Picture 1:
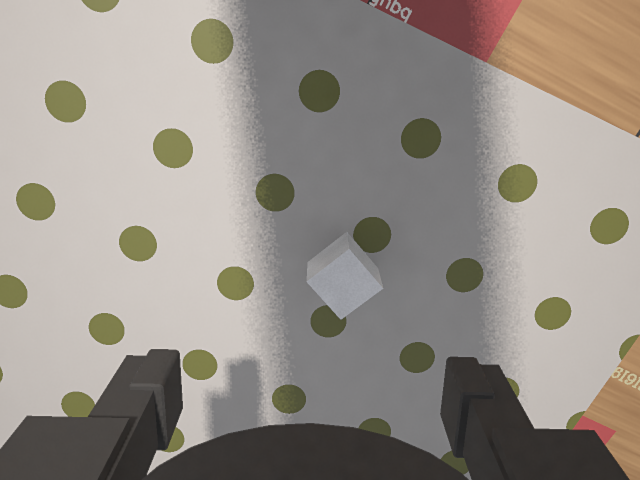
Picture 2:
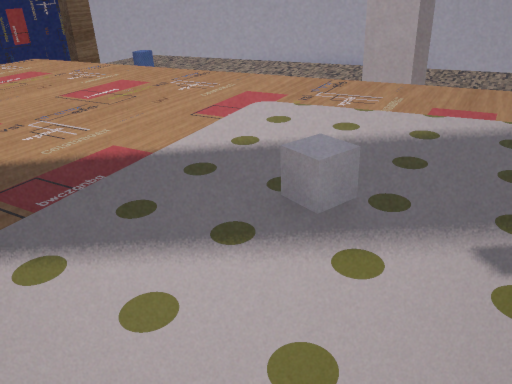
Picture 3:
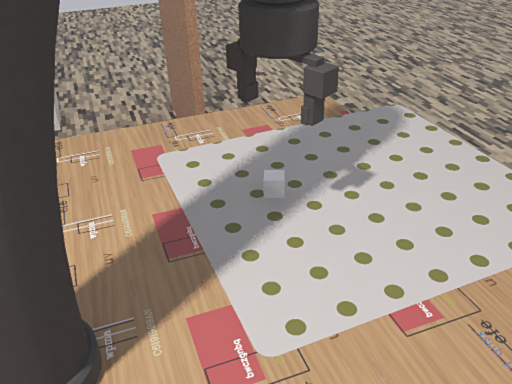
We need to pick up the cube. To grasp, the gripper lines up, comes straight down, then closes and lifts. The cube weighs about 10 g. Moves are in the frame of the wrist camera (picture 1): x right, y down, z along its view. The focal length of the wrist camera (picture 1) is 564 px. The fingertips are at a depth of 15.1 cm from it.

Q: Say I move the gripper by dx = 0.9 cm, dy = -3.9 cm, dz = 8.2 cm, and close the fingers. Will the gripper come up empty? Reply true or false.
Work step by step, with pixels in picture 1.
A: Open fingertips: (253, 235) and (422, 240)
Their height above the table: 1.5 cm
Way in: clear.
The fingers overlap it by 0.8 cm from their tips.
They meet a corner or a slope.
That's too steep for friction to hold.
Answer: true

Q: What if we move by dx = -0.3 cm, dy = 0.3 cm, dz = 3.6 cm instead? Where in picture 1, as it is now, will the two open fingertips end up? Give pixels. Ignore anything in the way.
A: (198, 361) and (409, 367)

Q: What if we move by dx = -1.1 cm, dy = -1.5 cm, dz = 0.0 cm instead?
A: (141, 324) and (402, 331)
